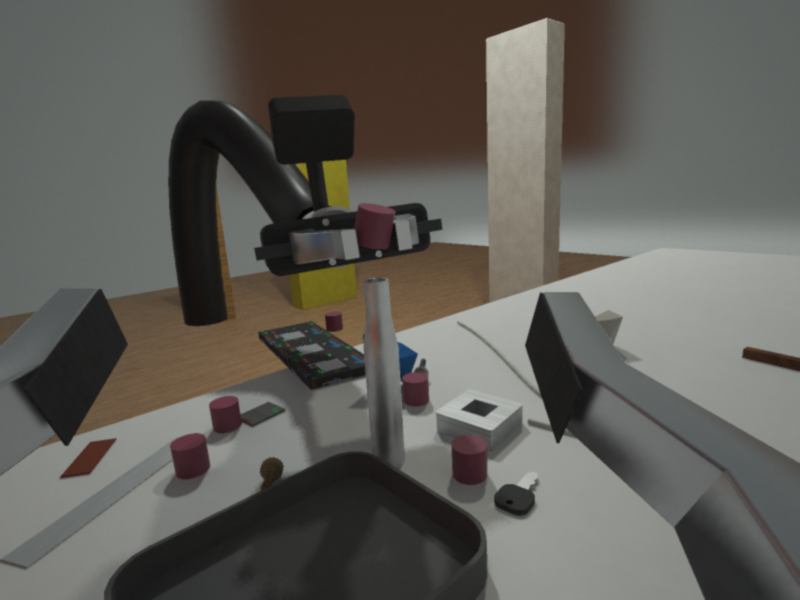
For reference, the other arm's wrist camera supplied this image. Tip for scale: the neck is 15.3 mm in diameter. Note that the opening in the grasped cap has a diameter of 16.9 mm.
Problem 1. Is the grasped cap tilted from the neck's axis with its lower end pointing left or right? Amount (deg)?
Left, 14 deg
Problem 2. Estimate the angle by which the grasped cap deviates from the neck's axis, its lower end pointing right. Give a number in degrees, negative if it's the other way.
-14
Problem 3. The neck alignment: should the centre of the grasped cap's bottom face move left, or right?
Right
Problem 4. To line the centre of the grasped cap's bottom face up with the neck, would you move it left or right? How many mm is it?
Right, 1.6 mm
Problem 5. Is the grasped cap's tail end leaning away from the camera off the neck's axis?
No
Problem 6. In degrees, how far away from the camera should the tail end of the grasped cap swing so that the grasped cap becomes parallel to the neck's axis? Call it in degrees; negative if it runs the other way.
10
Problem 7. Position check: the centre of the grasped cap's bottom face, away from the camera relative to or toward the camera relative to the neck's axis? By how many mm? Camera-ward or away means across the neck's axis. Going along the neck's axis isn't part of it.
Unclear from this view: probably between 3.0 mm toward and 10.0 mm away. I'd look again from closer, or from another side.
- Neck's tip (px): (376, 280)
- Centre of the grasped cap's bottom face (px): (370, 243)
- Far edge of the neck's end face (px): (375, 277)
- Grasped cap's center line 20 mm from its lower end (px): (376, 210)
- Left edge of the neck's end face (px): (363, 281)
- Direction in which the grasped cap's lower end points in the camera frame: [-0.20, 0.91, 0.38]
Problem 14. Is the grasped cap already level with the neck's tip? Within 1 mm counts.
No
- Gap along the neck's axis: 22.8 mm
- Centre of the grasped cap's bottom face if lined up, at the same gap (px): (373, 242)
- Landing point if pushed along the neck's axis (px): (373, 280)
